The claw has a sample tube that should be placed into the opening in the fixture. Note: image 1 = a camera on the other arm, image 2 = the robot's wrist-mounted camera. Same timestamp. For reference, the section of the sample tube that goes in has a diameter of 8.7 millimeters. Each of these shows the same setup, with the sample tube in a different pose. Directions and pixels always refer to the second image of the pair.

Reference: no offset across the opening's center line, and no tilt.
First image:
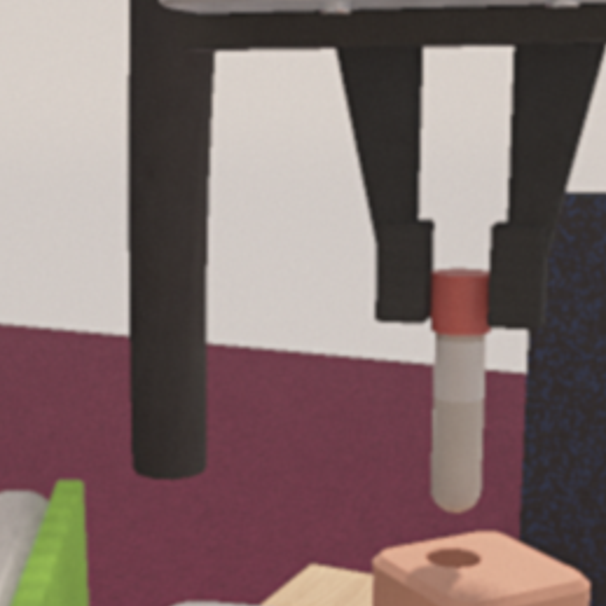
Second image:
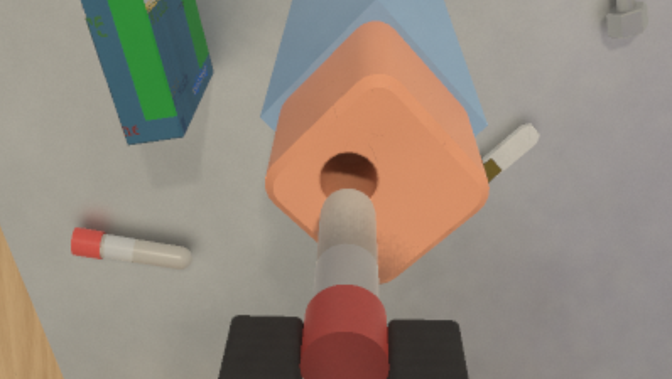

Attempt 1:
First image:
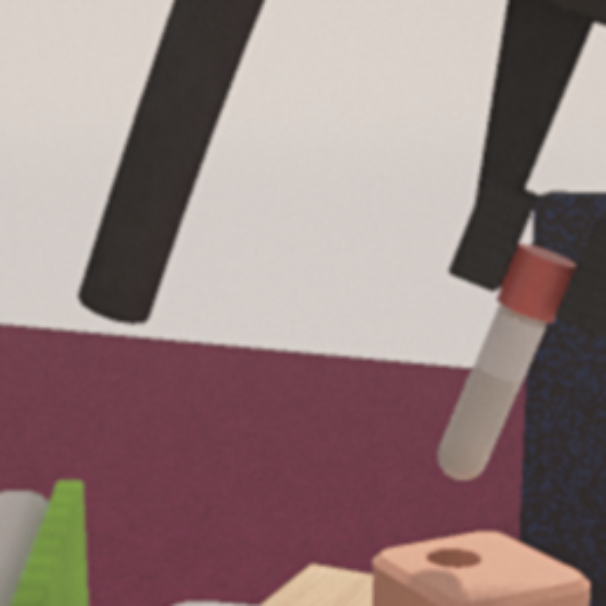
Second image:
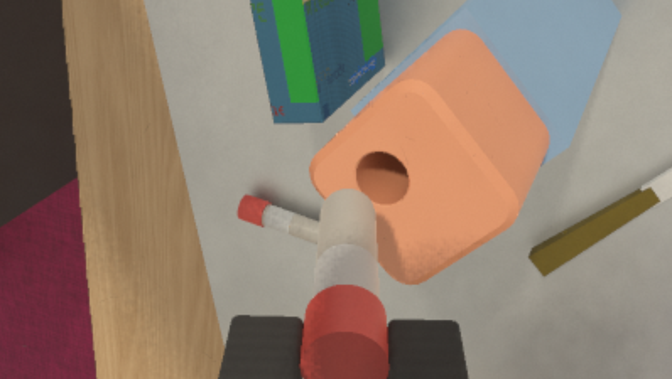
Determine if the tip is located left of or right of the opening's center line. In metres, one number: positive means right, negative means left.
-0.0007

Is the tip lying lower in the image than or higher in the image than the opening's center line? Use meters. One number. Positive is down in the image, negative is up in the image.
-0.0018

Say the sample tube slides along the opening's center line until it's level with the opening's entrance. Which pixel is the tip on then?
[378, 169]

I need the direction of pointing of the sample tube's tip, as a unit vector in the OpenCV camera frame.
[0.00, -0.61, 0.79]

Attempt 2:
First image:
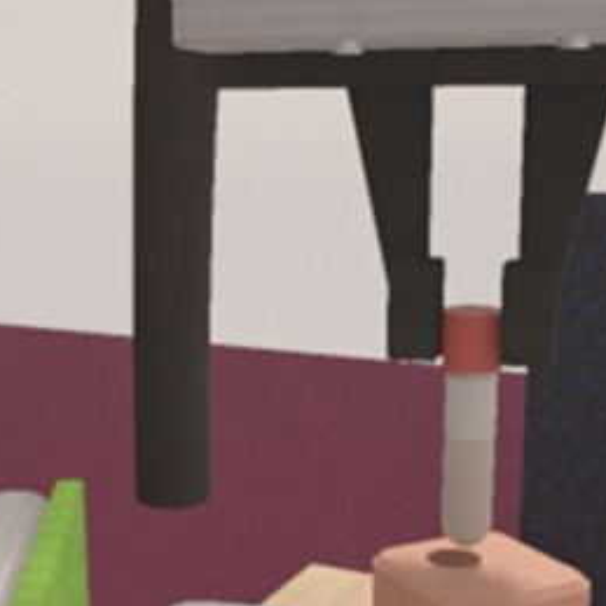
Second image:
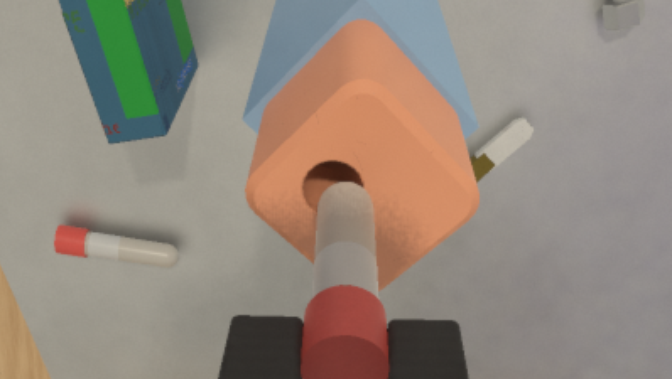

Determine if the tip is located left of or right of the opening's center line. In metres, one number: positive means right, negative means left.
0.0021

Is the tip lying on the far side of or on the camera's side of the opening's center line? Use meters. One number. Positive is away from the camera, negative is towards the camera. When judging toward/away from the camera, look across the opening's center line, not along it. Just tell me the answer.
-0.0002

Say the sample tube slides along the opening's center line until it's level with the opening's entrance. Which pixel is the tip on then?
[345, 190]

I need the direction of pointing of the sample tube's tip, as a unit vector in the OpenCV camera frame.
[-0.01, -0.64, 0.76]

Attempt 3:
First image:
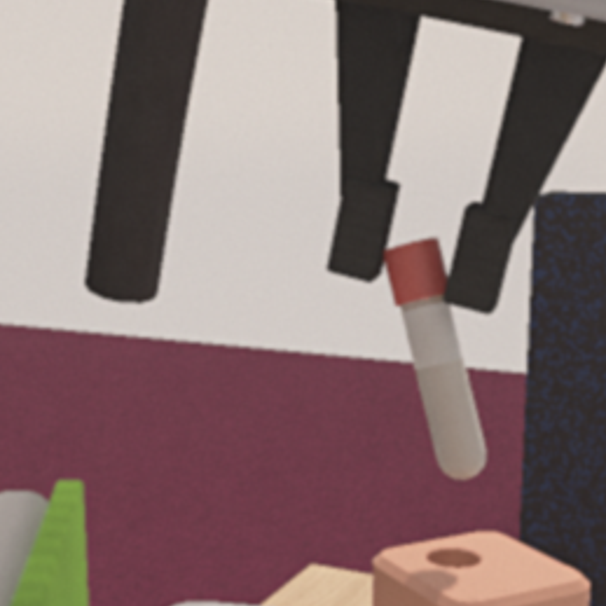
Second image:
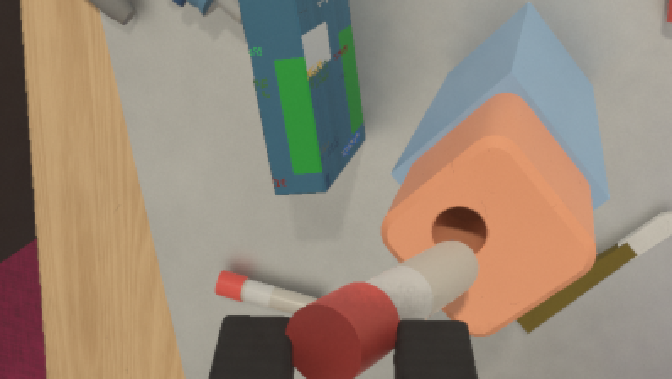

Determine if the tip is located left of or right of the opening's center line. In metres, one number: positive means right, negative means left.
0.0016

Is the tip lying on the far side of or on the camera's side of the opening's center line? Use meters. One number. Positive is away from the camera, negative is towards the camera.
-0.0015

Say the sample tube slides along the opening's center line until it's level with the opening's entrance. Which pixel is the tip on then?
[469, 228]

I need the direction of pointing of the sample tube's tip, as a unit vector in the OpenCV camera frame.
[0.48, -0.35, 0.80]

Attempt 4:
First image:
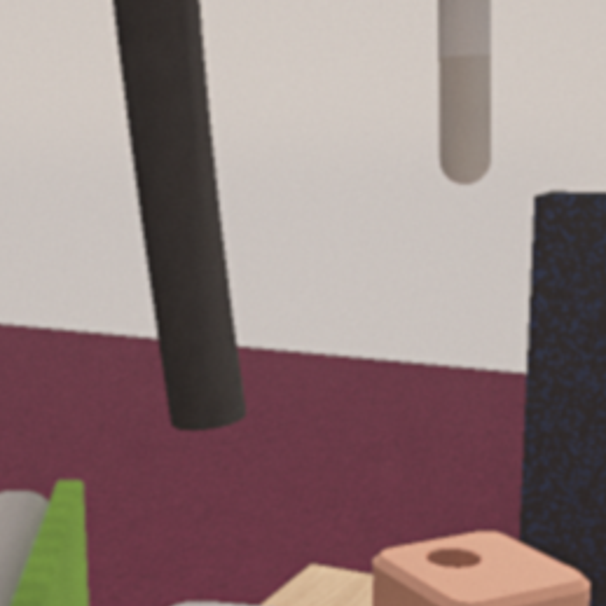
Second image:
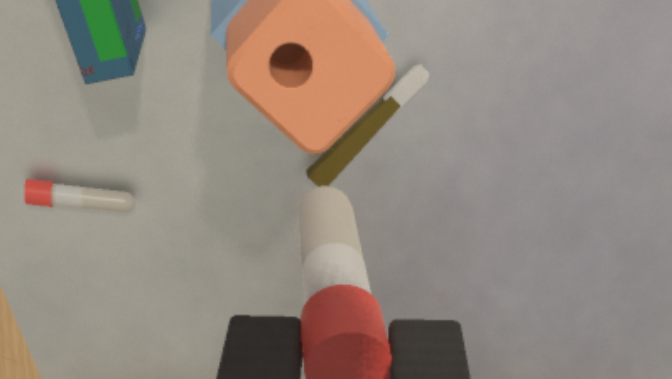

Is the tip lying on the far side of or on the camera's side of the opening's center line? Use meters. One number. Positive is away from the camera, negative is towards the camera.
0.0019

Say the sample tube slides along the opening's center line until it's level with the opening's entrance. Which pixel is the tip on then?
[292, 74]

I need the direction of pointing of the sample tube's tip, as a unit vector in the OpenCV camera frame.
[-0.10, -0.62, 0.78]

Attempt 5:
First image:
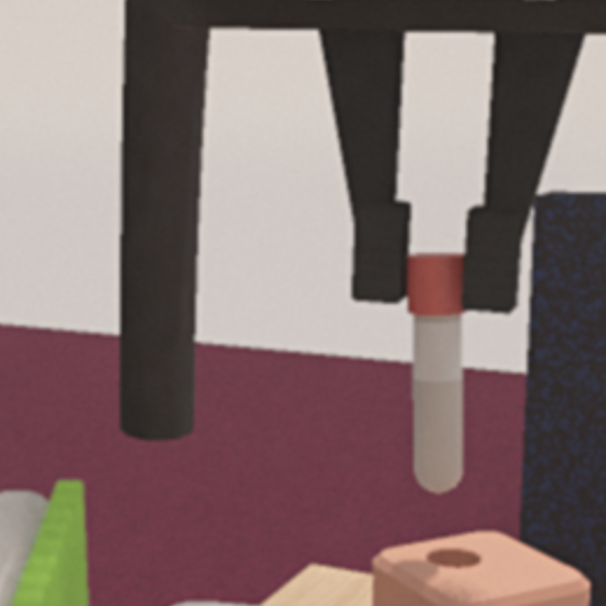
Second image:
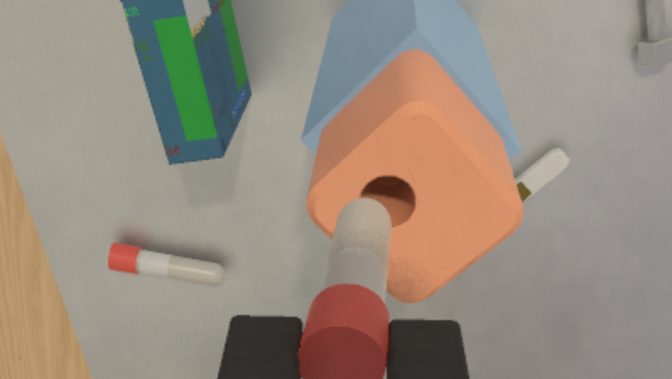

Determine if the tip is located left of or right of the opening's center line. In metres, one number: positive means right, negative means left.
-0.0036

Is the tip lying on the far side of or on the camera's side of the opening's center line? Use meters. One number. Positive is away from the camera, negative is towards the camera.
-0.0030

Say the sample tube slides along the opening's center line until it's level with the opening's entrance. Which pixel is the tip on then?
[367, 186]

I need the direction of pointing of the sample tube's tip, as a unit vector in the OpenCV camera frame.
[0.08, -0.57, 0.82]
